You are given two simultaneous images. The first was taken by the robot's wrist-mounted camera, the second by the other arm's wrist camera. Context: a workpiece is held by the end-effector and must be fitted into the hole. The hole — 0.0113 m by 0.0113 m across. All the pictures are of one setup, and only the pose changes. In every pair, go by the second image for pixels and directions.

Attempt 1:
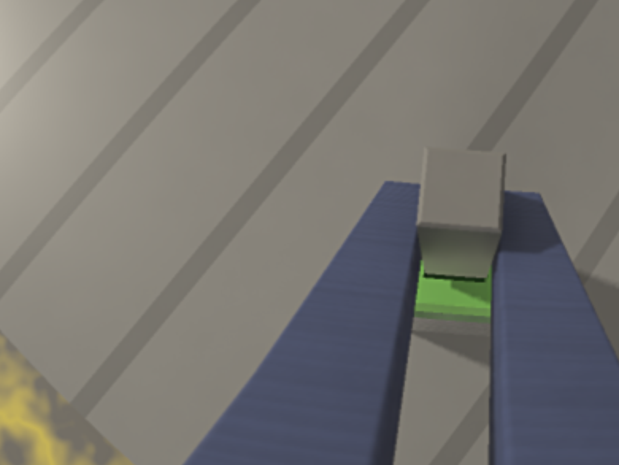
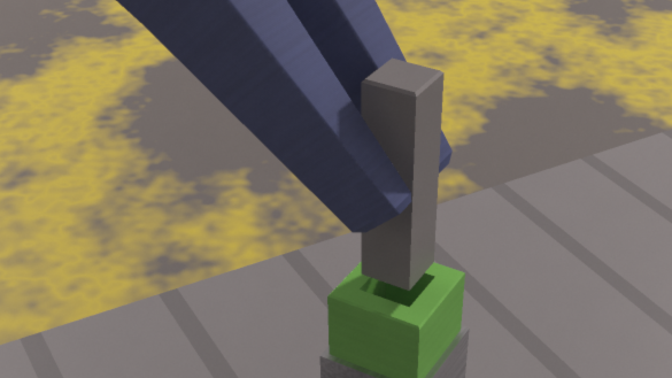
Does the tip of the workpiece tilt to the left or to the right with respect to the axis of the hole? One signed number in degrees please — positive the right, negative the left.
0

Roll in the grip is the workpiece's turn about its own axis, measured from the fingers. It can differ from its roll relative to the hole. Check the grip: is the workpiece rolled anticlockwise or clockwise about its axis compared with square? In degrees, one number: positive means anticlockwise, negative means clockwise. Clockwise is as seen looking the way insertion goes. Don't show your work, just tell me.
0

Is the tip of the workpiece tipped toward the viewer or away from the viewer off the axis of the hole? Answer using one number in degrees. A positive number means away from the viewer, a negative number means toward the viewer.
0

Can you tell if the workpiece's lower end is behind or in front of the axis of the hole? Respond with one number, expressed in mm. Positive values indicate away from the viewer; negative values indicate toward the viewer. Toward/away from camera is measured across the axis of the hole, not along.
0

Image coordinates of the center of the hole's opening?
(397, 282)

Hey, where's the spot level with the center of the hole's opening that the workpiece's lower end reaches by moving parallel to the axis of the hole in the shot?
(397, 282)

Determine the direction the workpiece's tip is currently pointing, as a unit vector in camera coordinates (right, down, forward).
[-0.03, 0.79, 0.61]

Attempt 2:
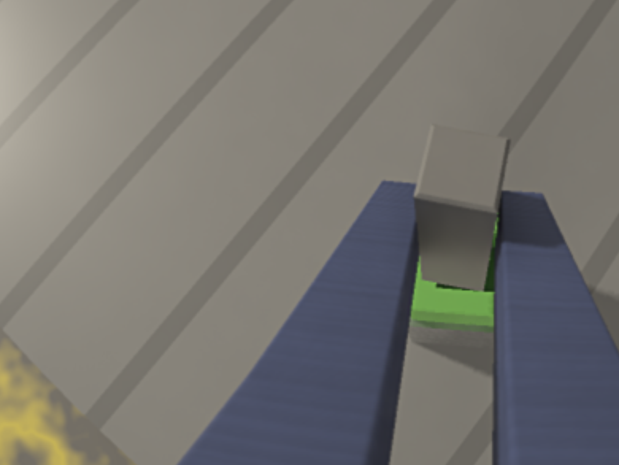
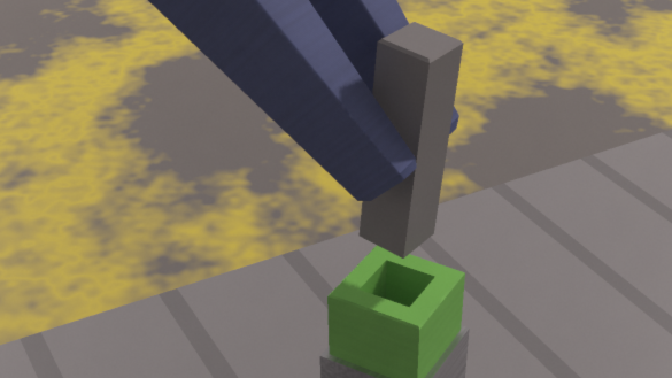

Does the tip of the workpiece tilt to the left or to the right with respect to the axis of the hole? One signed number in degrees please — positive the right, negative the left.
-5

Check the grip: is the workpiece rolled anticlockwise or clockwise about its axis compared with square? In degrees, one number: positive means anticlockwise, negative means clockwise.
-7

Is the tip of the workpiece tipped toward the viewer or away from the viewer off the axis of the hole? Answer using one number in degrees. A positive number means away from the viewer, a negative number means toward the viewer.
2

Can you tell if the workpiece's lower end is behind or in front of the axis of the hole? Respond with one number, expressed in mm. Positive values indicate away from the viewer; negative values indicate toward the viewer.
2

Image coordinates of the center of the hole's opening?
(397, 282)

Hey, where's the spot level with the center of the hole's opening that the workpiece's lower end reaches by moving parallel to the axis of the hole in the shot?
(395, 275)

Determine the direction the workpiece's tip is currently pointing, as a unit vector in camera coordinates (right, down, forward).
[-0.11, 0.77, 0.63]

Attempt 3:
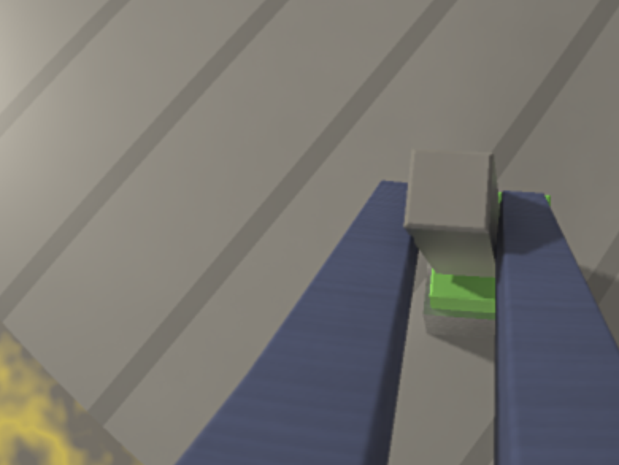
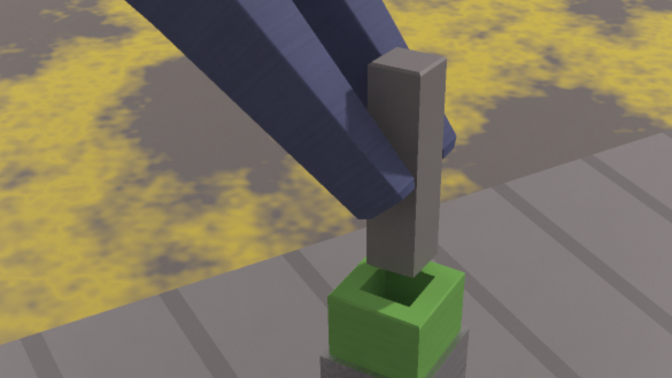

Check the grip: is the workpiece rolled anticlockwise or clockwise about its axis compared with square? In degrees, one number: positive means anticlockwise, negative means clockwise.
0

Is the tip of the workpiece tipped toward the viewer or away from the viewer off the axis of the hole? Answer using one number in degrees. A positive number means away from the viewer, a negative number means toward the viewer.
-6

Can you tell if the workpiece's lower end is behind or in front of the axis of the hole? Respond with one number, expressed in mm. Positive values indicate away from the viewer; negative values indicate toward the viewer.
4

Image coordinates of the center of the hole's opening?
(397, 282)

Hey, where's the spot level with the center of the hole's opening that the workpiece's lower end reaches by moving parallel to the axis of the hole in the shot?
(401, 270)

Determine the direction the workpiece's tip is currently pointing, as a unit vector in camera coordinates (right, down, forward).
[-0.03, 0.85, 0.53]
